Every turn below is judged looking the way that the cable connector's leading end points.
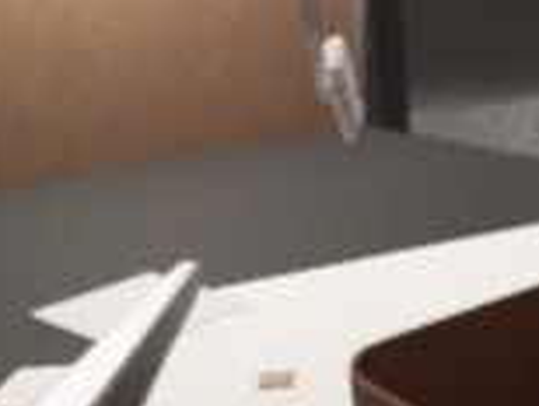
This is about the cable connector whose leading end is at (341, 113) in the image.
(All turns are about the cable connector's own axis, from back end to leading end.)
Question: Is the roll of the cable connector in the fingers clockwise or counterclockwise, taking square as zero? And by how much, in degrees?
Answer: clockwise, 14°
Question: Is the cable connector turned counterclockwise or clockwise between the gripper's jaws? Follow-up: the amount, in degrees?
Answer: clockwise, 14°
